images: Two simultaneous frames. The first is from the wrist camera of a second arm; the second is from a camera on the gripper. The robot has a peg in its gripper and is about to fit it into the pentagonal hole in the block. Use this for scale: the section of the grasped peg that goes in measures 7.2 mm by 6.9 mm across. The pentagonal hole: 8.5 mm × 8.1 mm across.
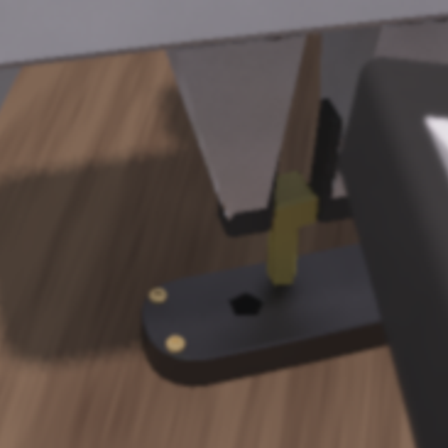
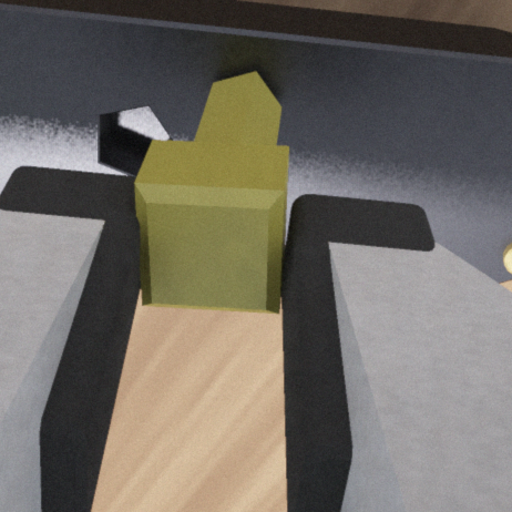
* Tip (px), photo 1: [281, 275]
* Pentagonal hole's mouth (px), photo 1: [246, 304]
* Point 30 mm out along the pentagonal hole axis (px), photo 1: [253, 211]
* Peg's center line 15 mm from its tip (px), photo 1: [284, 231]
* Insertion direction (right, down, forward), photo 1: [0.03, 0.80, 0.60]
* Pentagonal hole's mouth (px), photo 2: [133, 143]
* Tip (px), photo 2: [243, 105]
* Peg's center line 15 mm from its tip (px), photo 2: [228, 172]
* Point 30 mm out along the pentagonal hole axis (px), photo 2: [71, 304]
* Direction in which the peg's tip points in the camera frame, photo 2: [0.08, -0.53, 0.84]
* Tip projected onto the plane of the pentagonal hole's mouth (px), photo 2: [244, 100]
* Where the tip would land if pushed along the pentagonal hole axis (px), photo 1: [281, 278]
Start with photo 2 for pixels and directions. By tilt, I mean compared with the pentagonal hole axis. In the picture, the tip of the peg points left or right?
right
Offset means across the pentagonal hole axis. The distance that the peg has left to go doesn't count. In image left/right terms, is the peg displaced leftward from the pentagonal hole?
No
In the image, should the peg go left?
Yes
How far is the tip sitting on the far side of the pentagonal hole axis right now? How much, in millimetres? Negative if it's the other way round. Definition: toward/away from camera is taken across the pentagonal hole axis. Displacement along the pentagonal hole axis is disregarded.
-8
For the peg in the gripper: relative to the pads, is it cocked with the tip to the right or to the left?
Right
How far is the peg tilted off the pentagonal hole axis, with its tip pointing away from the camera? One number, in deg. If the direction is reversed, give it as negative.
-1
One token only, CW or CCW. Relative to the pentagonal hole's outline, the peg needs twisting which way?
CW
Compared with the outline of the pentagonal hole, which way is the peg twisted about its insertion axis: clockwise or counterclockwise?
It's twisted counterclockwise.
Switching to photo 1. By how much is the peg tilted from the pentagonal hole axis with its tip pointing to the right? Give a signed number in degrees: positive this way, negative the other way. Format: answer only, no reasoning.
+2
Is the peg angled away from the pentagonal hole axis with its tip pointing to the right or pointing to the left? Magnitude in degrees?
2° right
